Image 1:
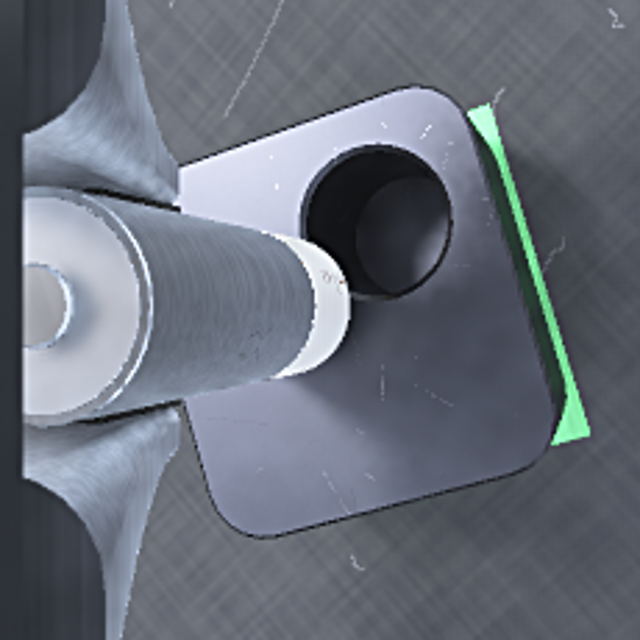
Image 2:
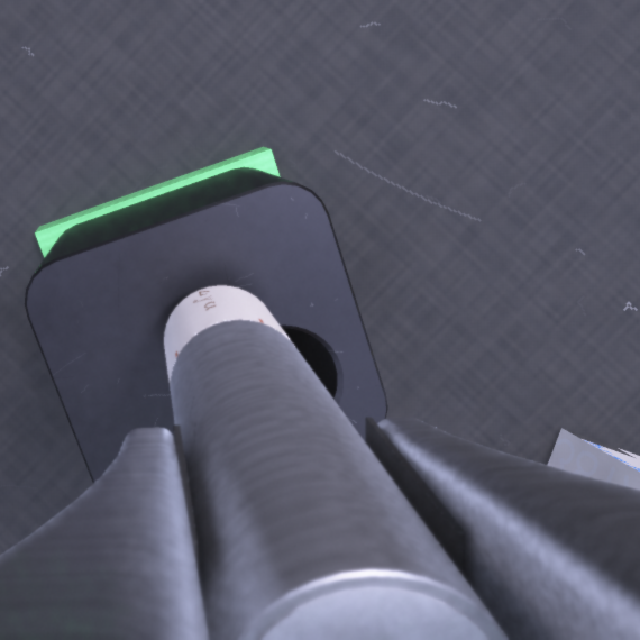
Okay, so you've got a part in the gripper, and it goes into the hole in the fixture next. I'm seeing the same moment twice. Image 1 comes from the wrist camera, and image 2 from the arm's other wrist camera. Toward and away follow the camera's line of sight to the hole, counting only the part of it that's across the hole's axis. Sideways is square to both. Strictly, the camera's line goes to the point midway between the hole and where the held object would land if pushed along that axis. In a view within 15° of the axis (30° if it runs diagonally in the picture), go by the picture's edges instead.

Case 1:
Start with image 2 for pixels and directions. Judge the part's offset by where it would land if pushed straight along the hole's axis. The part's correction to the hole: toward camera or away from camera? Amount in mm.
Away from camera, 16.8 mm.
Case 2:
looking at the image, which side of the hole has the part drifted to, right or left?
left
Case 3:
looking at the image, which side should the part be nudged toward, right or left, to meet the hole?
right
